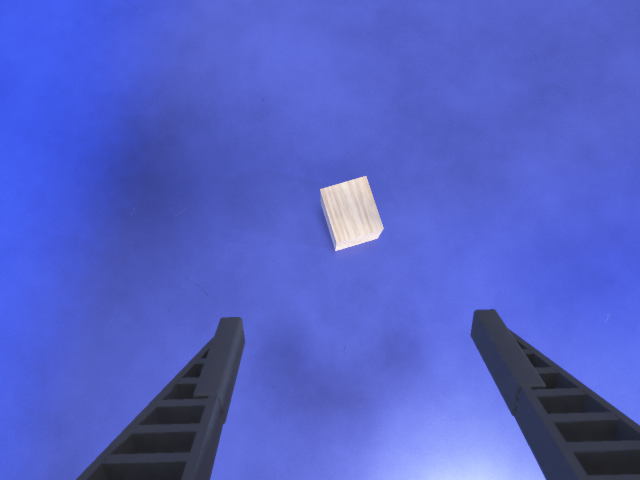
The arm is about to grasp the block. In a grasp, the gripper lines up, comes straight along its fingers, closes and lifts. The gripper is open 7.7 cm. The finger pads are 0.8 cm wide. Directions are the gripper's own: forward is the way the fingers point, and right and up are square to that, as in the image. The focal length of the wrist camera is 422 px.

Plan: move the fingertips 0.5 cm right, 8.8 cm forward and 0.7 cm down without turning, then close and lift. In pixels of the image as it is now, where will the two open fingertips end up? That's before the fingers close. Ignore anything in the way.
(281, 239) and (425, 234)

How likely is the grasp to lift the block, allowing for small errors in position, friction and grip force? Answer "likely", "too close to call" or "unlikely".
likely
